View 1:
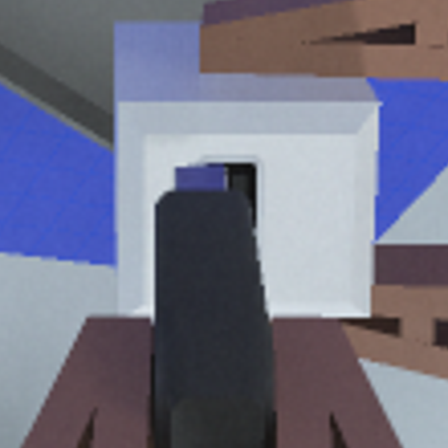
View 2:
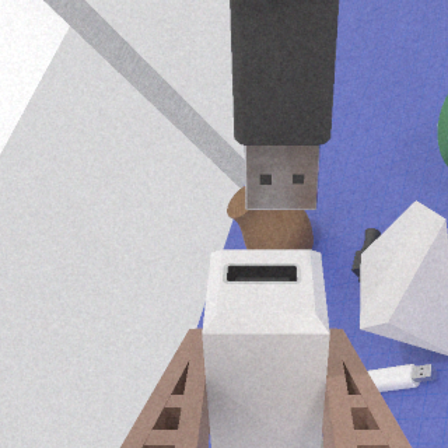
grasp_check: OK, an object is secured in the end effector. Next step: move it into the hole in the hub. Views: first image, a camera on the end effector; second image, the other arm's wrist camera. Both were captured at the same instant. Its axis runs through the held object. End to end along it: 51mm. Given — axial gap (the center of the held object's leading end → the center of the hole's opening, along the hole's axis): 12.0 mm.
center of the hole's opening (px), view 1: (228, 227)
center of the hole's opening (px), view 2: (262, 273)
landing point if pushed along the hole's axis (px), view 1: (192, 193)
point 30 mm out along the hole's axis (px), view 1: (254, 341)

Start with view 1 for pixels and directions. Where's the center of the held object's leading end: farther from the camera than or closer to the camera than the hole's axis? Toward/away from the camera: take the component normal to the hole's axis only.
closer

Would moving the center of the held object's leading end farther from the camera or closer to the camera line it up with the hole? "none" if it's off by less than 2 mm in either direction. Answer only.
farther
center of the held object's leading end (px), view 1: (199, 232)
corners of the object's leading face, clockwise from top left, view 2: (246, 198), (315, 198), (317, 210), (245, 210)
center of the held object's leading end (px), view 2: (281, 204)
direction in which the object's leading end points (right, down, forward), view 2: [0.00, 0.78, 0.63]
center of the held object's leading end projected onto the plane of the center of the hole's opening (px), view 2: (280, 262)
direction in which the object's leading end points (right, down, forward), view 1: [-0.04, -0.36, 0.93]
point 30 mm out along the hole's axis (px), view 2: (261, 109)
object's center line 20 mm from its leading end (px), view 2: (282, 85)
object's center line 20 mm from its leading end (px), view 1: (205, 311)

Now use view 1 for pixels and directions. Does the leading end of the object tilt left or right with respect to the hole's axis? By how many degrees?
2° right

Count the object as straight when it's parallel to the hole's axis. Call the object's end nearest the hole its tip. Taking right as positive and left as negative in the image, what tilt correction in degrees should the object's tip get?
-2°
